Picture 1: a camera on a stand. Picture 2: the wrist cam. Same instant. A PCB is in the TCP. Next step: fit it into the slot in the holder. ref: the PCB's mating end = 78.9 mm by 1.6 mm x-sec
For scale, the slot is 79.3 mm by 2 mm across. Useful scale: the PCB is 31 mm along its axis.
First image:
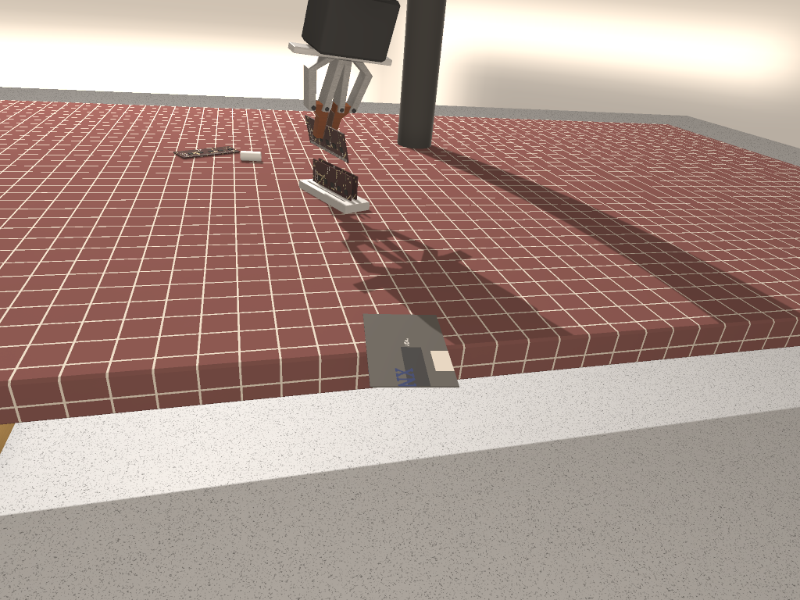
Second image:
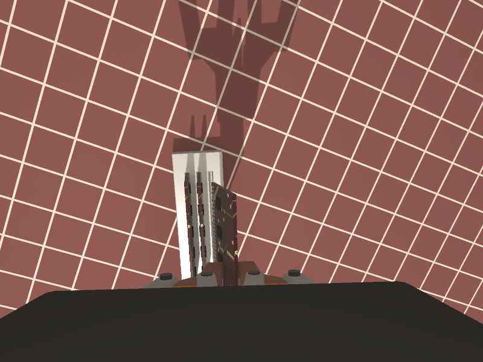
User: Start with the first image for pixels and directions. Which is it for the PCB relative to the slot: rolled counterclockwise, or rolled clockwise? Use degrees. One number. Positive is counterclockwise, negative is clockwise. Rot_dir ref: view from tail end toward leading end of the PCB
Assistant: -1
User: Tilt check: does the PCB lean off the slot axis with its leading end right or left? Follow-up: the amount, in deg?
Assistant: 11 deg right
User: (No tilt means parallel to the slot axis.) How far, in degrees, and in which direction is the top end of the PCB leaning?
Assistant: 11° to the left
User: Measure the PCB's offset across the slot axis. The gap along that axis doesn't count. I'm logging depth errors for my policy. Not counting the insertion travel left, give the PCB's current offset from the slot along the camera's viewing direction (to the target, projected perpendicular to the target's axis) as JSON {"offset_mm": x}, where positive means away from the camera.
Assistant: {"offset_mm": -2.3}
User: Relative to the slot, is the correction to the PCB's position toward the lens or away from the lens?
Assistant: Away from the lens
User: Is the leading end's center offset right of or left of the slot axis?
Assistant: Right
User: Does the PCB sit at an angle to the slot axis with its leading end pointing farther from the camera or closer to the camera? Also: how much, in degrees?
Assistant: 9 deg farther
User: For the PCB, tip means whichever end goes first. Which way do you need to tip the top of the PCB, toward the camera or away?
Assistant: away
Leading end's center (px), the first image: (328, 152)
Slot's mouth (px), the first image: (325, 190)
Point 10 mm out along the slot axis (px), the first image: (325, 181)
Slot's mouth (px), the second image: (213, 231)
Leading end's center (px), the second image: (215, 256)
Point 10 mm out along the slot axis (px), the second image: (214, 237)
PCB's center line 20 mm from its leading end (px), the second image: (228, 272)
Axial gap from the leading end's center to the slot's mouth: 43.5 mm
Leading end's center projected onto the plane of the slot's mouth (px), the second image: (212, 226)
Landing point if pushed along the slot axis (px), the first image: (327, 191)
